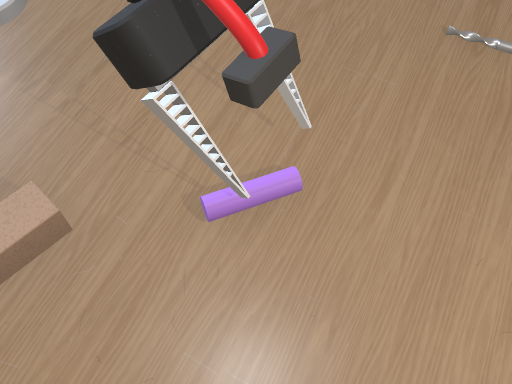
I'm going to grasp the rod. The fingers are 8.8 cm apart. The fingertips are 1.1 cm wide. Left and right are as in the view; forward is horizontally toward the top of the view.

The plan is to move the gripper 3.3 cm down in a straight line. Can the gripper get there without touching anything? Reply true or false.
false
